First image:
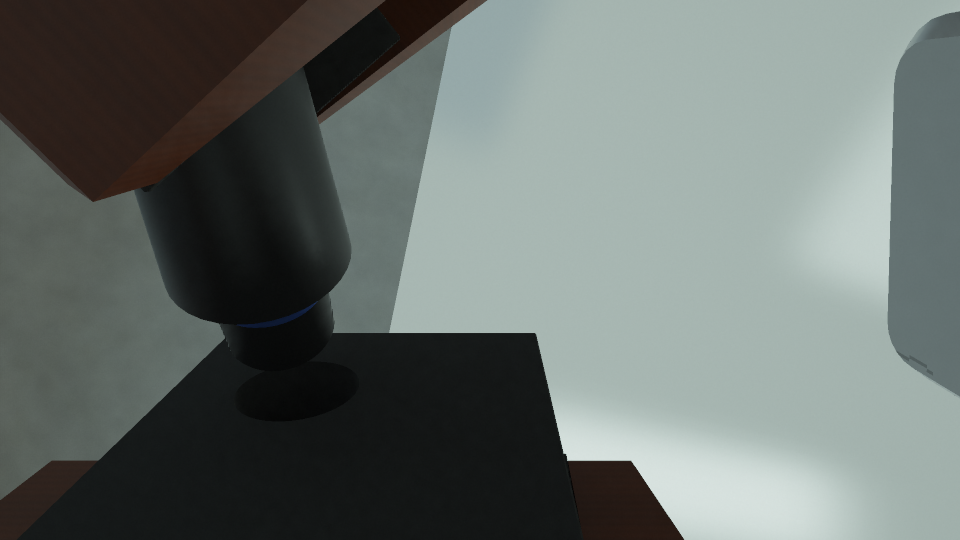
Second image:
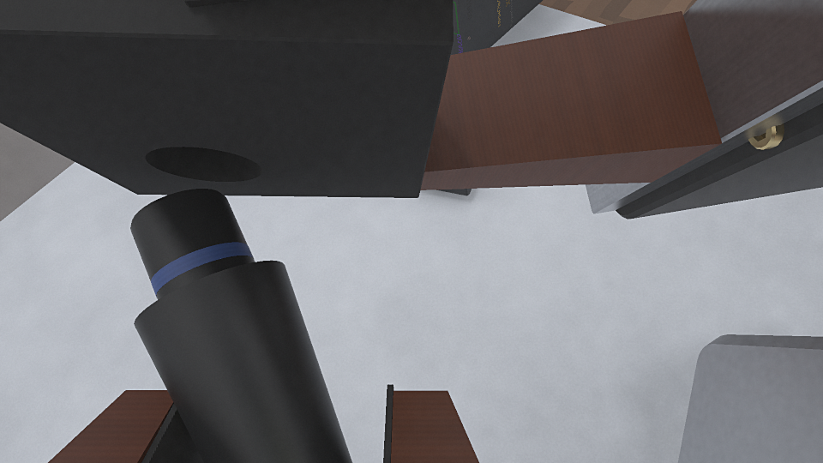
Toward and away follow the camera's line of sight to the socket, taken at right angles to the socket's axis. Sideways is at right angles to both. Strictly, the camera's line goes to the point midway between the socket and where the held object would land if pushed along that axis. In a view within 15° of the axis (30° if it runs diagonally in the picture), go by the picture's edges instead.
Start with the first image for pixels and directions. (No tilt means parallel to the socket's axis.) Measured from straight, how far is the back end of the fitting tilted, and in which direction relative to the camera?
27°, toward the camera
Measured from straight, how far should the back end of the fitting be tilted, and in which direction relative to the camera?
27°, away from the camera
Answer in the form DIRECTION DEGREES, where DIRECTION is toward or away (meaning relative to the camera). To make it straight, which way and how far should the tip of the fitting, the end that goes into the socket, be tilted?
toward 27
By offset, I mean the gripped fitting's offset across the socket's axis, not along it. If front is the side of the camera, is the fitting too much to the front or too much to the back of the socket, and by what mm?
Too much to the back, 4 mm.
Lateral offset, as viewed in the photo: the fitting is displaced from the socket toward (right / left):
Left
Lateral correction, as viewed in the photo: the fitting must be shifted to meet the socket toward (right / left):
Right
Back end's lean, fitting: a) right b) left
b
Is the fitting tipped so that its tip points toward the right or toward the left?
Its tip points toward the right.
